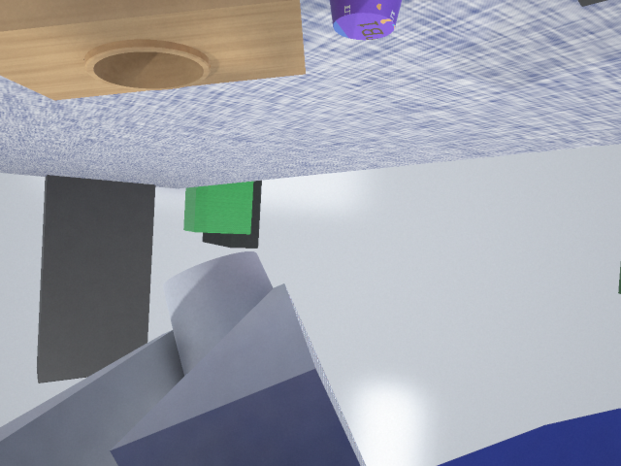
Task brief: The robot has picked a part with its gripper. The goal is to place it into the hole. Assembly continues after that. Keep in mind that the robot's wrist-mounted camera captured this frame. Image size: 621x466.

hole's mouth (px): (150, 72)
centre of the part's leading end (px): (211, 270)
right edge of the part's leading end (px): (256, 255)
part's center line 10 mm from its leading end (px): (223, 304)
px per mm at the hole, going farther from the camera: 1.3
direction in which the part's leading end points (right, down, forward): [-0.37, -0.91, 0.19]
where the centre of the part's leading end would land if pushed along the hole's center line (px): (190, 63)
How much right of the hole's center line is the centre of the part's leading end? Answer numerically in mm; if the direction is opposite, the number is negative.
+10.8
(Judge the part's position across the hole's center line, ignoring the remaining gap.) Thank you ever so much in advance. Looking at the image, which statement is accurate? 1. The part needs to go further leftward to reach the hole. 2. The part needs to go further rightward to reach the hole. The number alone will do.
1
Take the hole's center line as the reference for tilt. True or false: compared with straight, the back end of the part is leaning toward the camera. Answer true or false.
true
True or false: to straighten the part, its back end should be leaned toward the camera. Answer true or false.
false
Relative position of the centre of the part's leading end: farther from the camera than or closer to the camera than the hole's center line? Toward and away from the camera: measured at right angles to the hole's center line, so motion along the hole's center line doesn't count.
closer
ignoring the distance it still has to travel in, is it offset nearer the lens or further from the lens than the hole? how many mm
nearer the lens, 6.8 mm
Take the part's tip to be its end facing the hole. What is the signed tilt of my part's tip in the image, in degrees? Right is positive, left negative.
-12°
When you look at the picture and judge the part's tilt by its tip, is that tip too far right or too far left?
The tip is too far left.
